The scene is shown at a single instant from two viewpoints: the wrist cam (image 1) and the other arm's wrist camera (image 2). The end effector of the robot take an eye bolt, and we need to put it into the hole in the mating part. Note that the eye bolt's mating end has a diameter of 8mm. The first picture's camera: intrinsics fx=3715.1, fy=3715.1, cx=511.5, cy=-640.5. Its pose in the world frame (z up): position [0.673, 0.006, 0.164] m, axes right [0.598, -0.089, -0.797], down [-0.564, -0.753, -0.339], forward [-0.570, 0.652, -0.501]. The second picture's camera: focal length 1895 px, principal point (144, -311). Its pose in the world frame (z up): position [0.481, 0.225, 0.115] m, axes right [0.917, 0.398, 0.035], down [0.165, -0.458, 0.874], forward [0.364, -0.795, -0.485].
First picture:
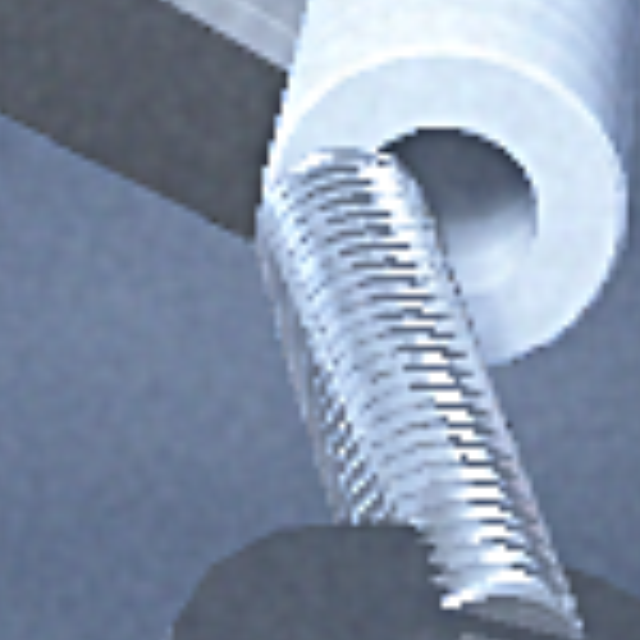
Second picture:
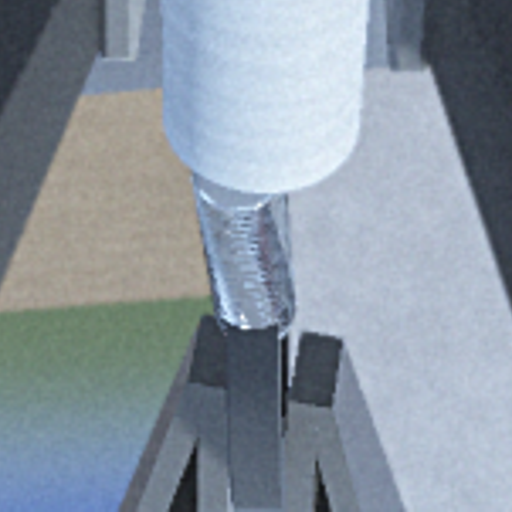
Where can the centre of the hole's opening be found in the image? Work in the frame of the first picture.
(444, 212)
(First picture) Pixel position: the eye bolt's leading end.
(339, 219)
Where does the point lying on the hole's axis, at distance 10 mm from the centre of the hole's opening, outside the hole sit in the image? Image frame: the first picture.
(426, 329)
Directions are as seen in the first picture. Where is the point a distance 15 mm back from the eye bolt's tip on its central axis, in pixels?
(403, 416)
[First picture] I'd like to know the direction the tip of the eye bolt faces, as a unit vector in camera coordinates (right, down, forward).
[-0.22, -0.33, 0.92]
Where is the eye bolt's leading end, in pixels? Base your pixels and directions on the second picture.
(237, 166)
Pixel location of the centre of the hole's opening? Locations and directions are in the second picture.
(260, 118)
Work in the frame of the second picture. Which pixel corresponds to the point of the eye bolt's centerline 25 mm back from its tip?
(252, 282)
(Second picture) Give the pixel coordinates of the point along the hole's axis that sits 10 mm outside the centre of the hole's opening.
(257, 197)
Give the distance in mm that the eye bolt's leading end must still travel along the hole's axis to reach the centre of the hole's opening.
1.2 mm
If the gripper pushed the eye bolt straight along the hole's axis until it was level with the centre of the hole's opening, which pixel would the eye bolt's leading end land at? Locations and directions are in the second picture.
(237, 156)
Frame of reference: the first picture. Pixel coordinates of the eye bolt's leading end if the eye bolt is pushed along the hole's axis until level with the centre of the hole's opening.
(341, 206)
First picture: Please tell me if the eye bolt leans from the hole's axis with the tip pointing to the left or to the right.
left
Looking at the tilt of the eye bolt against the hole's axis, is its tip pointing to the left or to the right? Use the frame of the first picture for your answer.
left
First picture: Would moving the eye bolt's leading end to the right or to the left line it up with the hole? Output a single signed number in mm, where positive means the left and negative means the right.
-4.6
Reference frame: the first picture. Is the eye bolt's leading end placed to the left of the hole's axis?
yes
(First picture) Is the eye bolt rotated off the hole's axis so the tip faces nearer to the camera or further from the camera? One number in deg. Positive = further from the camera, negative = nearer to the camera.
-1
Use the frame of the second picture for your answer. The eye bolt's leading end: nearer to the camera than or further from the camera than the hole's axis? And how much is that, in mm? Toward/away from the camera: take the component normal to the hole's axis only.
nearer, 4.2 mm
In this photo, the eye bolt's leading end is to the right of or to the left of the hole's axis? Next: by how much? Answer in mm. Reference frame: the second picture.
left, 1.8 mm
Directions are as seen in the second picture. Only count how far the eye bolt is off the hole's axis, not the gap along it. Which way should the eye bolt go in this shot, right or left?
It should go right.
